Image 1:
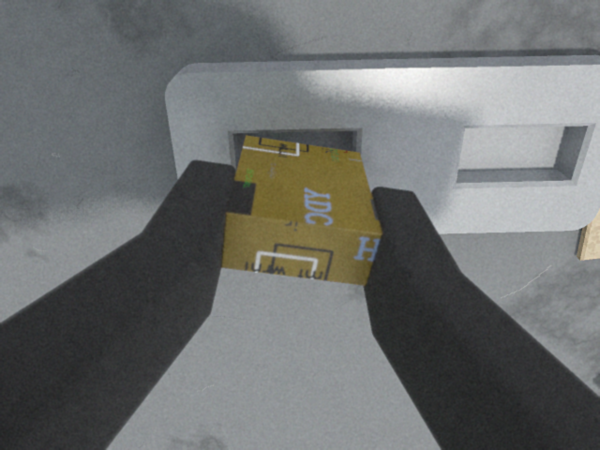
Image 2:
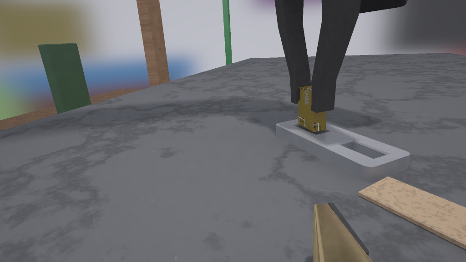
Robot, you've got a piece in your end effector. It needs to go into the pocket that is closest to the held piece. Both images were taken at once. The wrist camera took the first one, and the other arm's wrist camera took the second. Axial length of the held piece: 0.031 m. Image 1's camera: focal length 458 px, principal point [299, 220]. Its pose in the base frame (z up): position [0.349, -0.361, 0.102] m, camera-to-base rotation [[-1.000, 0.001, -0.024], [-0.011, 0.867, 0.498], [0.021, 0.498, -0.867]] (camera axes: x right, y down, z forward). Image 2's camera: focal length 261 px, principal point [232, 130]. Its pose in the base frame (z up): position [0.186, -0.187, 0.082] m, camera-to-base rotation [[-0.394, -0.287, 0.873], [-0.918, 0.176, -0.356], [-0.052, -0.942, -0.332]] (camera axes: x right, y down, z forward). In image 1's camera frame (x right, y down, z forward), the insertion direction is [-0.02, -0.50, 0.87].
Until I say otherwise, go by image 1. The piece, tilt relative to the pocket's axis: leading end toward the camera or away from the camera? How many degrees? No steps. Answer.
toward, 2 degrees

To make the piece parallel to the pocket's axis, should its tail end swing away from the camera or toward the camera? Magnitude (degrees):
toward, 2 degrees

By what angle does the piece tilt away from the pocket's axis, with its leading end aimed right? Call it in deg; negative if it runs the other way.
1

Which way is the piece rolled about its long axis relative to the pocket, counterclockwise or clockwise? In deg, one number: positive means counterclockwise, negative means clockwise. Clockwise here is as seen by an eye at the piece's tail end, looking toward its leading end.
-10

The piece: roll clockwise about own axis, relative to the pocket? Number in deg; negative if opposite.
10

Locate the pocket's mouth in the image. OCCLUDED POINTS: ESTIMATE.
[295, 162]

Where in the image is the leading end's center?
[299, 166]

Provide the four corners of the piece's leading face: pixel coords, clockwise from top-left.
[245, 135], [359, 152], [348, 195], [241, 180]

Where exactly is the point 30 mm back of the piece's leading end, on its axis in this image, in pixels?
[299, 247]

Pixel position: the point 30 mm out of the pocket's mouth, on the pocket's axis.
[298, 234]

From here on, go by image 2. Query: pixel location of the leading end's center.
[311, 126]

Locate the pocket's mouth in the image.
[311, 128]

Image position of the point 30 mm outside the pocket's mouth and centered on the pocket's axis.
[313, 91]

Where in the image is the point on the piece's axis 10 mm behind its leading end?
[311, 114]

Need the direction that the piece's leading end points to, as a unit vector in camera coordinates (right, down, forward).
[0.10, 0.94, 0.33]

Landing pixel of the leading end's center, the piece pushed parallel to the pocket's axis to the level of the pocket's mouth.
[311, 128]

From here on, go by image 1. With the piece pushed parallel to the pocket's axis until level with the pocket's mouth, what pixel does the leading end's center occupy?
[299, 163]
